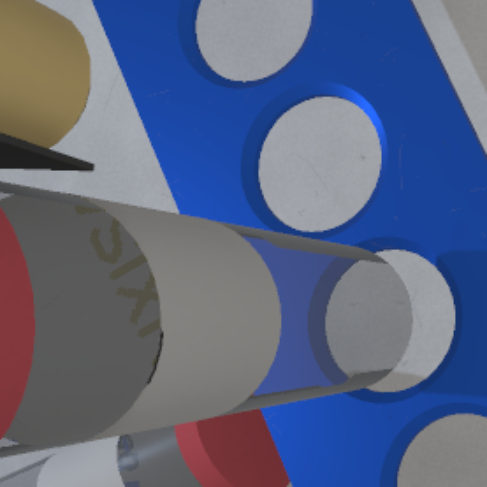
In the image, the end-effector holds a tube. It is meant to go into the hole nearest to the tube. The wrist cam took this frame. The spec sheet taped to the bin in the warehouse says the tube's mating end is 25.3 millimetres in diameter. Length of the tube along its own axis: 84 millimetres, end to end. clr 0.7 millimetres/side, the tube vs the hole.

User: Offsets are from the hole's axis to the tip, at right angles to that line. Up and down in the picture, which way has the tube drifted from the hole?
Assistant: Down

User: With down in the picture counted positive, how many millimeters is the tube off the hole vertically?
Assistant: 1 mm

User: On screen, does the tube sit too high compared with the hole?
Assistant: No

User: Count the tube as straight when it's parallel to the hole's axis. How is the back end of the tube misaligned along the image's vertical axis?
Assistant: Tilted down

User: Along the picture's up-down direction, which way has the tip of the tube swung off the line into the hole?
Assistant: Upward

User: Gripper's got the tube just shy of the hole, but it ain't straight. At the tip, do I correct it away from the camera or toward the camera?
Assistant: Toward

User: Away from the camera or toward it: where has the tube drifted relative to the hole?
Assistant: Away from it

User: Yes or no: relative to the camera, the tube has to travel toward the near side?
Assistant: Yes

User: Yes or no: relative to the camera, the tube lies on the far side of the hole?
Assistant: Yes
